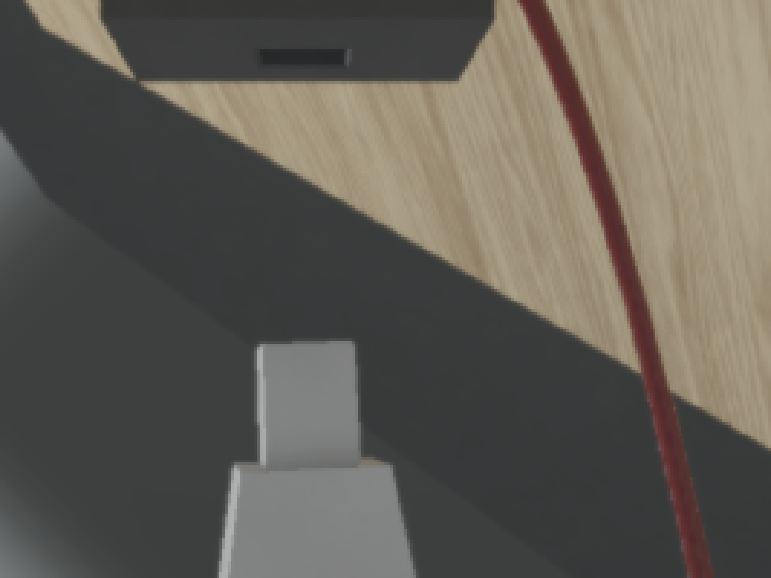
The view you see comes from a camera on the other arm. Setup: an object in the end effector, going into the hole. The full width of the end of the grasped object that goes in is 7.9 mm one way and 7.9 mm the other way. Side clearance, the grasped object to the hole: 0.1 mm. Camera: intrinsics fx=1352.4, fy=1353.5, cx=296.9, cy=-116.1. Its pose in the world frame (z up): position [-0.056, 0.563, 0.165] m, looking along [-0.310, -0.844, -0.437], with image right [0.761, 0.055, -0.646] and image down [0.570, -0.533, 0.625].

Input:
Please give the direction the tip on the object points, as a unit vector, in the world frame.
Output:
[-0.67, 0.21, -0.71]

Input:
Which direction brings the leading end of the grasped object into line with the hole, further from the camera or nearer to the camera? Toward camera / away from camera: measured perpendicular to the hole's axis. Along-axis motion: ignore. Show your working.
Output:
Tip at x=304, y=343, hole at x=303, y=59
Gap along the axis ≈ 25.8 mm
Pushed straight in, it lands at x=304, y=54
Its miss has a component of 4.5 px nearer to the camera
Scale that way ≈ 2.21 px/mm
Offset = 4.5 / 2.21 = 2.0 mm
So: Further

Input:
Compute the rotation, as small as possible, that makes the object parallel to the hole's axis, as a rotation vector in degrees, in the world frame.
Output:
[0, -2, -1]

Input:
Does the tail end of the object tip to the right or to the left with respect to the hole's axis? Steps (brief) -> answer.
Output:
Tip at x=304, y=343
10 mm back along its center line: x=309, y=467
If it were straight, that would be at x=304, y=467
The difference has a component of 4.6 px to the right
At about 11.7 px/mm, that's 4.6 / 11.7 = 0.4 mm
Its tail end leans asin(0.4 / 10) = 2° that way, so its tip points to the left
So: Right

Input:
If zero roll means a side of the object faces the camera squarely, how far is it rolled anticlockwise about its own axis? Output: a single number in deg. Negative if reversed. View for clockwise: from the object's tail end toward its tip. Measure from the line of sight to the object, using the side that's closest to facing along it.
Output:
-5
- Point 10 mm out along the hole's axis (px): x=303, y=165
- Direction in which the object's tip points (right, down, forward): [-0.04, -0.94, 0.34]
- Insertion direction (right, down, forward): [0.00, -0.94, 0.33]
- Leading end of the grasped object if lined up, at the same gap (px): x=303, y=343
